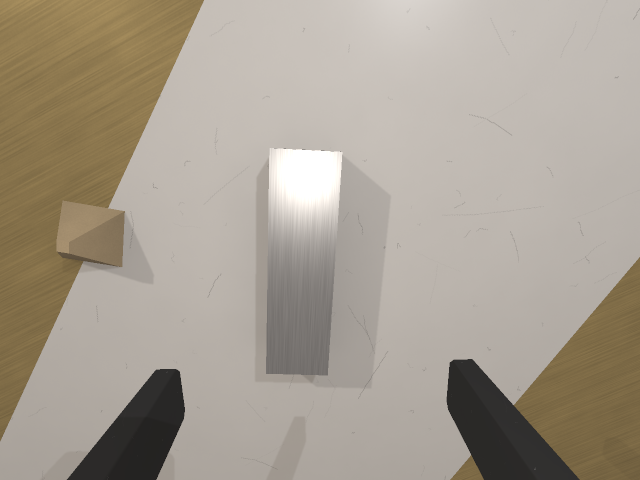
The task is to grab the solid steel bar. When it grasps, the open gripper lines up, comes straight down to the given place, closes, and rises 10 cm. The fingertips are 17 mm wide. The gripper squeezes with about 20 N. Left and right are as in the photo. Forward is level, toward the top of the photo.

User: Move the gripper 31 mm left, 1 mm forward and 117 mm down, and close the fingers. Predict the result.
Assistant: A finger hits the solid steel bar on the way in.

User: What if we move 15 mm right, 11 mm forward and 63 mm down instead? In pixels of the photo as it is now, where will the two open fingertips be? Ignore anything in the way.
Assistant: [262, 276] and [430, 271]

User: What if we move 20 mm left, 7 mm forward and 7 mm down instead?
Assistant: [119, 355] and [374, 347]

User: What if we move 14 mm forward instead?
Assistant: [177, 346] and [452, 338]

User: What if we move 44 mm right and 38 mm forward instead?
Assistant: [339, 260] and [626, 253]

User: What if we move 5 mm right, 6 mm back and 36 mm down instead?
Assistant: [230, 341] and [424, 335]

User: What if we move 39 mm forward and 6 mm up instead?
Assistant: [158, 266] and [471, 258]

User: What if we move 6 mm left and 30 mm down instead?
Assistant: [196, 336] and [402, 330]
